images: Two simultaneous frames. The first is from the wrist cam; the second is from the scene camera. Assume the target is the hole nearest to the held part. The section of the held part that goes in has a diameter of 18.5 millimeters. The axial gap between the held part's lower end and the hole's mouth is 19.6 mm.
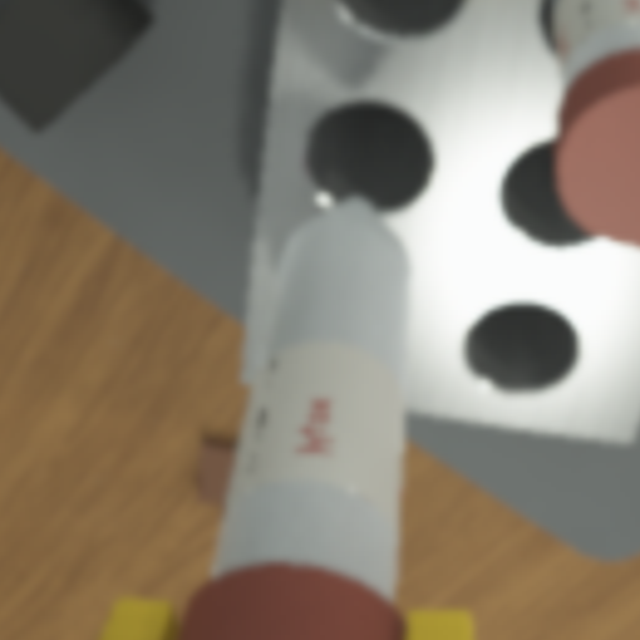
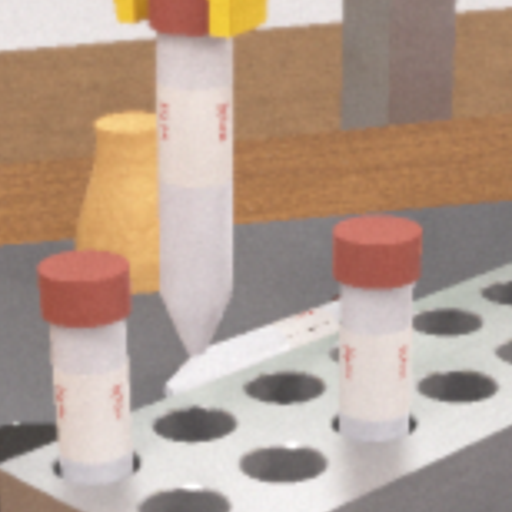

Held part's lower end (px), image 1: [356, 210]
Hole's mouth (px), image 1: [368, 161]
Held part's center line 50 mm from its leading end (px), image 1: [325, 420]
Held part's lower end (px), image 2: [196, 352]
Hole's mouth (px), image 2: [194, 423]
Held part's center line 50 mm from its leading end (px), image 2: [195, 163]
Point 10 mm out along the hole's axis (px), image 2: [193, 389]
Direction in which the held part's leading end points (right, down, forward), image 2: [0.00, 0.87, 0.50]
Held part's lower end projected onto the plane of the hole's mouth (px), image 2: [198, 421]
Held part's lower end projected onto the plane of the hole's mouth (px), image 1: [368, 152]

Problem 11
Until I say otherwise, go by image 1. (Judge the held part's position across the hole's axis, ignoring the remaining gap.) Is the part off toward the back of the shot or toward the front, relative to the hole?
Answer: Toward the front

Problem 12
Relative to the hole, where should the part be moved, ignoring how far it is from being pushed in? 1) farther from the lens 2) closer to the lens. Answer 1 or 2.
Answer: 1

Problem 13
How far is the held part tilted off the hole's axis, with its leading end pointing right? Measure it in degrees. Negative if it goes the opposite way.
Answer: -1
